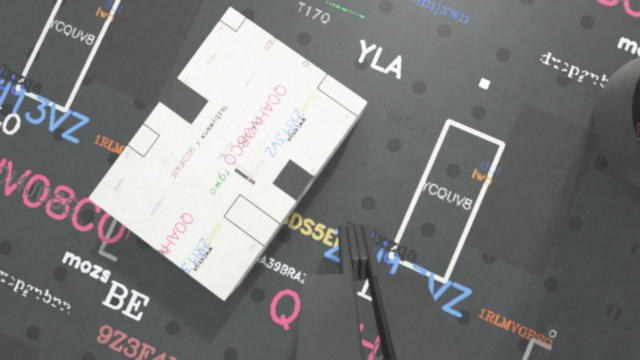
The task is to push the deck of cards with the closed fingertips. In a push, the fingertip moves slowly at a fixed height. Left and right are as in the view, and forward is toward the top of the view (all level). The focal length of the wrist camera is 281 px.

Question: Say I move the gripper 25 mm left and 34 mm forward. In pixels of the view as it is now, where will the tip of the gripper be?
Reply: (290, 148)

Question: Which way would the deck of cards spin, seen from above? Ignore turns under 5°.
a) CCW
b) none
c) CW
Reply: a
